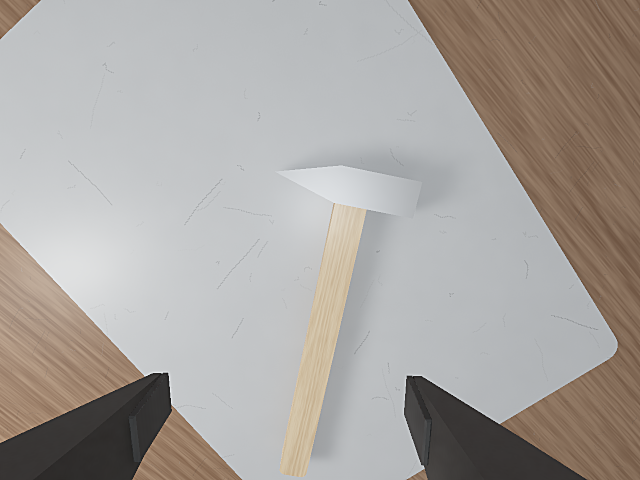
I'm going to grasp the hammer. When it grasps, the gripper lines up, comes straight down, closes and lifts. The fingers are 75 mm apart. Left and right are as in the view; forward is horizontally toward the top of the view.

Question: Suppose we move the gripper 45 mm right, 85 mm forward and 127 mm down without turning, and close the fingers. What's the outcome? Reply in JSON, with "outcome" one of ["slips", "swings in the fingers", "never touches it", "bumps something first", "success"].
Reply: {"outcome": "never touches it"}

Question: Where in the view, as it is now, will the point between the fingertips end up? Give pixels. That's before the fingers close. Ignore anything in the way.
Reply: (375, 146)

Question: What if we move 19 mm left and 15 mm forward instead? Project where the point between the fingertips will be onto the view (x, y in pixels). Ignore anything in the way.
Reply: (225, 350)

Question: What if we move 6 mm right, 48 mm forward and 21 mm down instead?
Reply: (307, 234)
